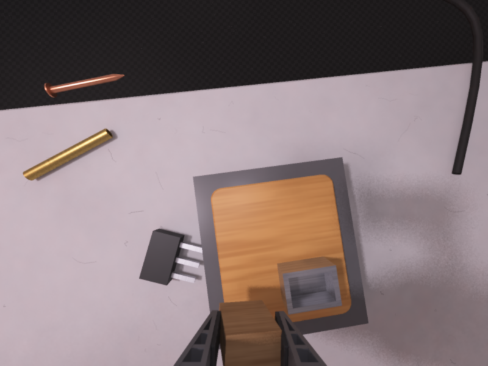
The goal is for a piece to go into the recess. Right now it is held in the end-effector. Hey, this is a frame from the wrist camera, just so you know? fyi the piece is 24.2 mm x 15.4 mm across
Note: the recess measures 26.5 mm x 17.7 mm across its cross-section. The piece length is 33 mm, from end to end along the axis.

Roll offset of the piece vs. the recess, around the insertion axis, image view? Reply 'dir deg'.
cw 10
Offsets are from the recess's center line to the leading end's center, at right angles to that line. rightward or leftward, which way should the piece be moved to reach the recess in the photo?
rightward
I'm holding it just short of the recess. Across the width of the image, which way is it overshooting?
To the left.
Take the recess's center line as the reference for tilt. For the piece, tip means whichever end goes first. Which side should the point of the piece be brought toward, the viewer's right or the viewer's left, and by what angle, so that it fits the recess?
The viewer's right, 10°
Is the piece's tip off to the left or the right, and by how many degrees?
The left, 10°
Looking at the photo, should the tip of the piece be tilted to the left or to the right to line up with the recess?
To the right.
